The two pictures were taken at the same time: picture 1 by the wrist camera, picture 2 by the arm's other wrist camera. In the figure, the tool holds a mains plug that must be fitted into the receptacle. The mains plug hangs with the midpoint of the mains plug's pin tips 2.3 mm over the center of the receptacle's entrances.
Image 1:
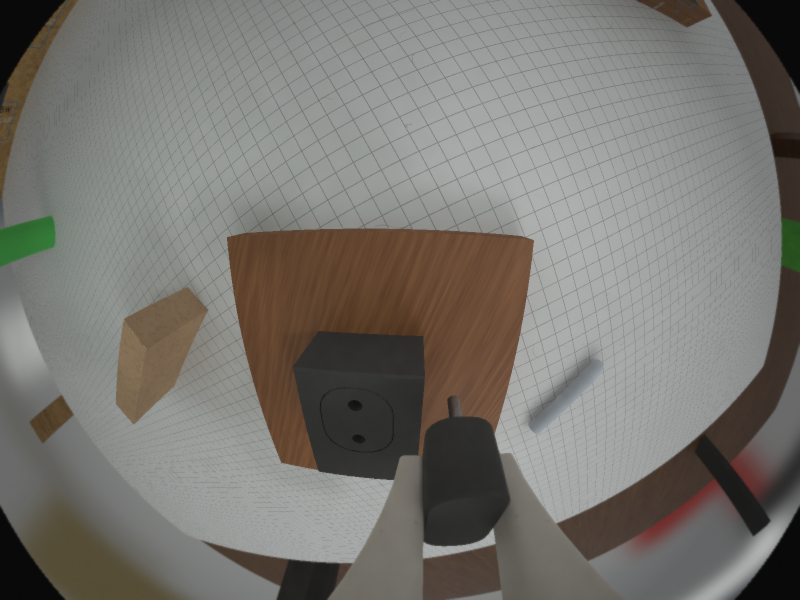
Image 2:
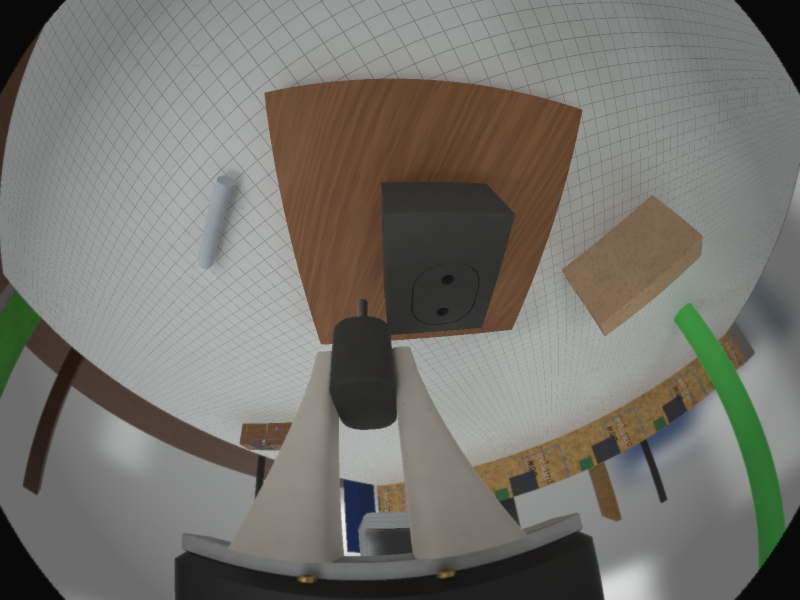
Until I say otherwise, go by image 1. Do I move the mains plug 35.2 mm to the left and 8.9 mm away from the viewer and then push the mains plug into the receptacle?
Not yet. Tilt the mains plug's rear end 3° toward the viewer, pivoting on its tip. Then make that move, and push it straight in.
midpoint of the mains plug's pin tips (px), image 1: (450, 417)
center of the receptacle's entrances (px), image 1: (356, 423)
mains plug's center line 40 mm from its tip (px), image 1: (460, 515)
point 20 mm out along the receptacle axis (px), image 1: (346, 461)
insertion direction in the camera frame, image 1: [0.06, -0.33, 0.94]
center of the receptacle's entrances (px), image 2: (445, 296)
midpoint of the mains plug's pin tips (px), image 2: (364, 318)
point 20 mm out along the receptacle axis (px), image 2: (456, 332)
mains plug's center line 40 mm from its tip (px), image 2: (365, 400)
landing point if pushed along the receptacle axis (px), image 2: (364, 314)
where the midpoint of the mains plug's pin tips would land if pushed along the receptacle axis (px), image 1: (449, 413)
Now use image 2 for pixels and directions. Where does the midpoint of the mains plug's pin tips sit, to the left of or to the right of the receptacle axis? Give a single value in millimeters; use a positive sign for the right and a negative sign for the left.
-36.2
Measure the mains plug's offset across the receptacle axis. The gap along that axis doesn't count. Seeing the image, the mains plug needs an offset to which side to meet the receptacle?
The right
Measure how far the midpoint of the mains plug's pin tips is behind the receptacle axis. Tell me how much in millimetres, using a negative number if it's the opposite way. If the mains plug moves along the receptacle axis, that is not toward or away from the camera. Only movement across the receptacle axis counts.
3.1
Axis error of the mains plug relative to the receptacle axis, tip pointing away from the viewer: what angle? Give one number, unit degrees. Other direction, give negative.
3
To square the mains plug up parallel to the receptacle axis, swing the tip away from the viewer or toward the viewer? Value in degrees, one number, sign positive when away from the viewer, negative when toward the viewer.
-3
